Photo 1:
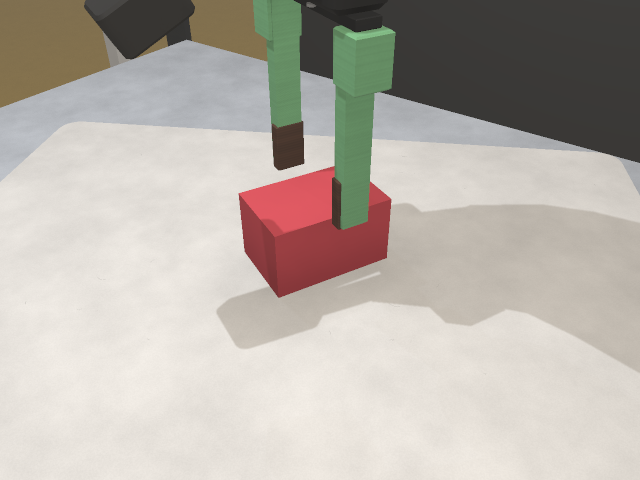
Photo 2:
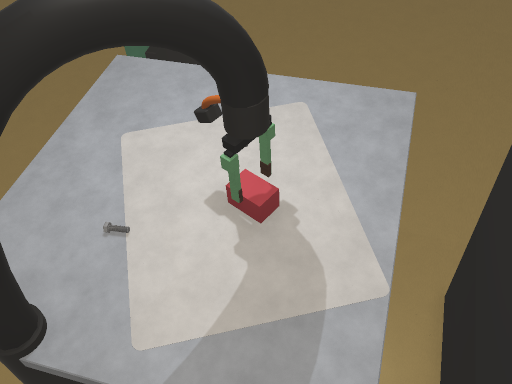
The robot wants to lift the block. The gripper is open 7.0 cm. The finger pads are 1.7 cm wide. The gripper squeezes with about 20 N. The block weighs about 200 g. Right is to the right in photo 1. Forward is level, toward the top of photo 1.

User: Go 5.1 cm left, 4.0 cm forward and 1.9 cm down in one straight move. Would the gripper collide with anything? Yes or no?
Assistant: Yes
